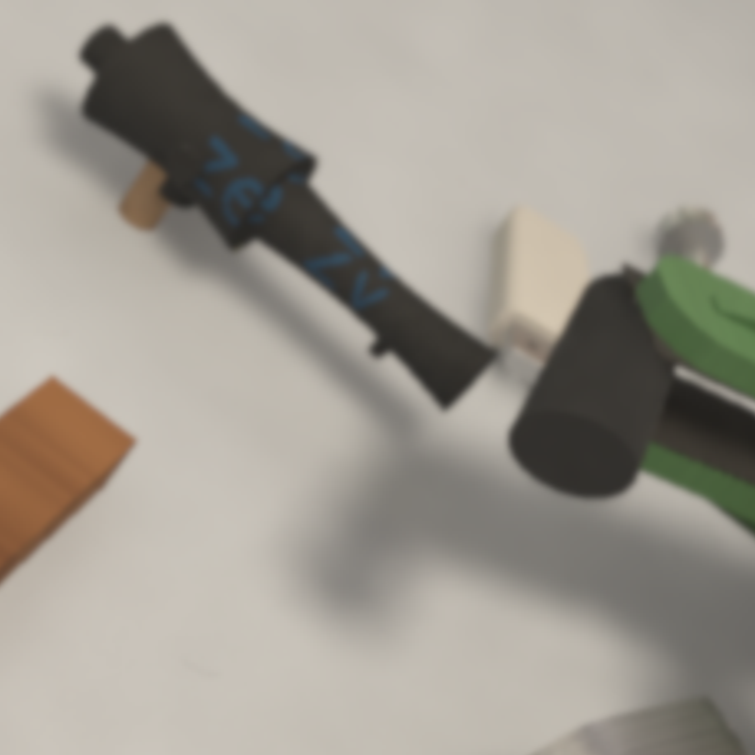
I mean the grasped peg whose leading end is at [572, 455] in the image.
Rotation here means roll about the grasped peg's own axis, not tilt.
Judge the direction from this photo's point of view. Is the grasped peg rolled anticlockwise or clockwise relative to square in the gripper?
anticlockwise

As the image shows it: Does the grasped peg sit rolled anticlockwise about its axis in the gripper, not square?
yes
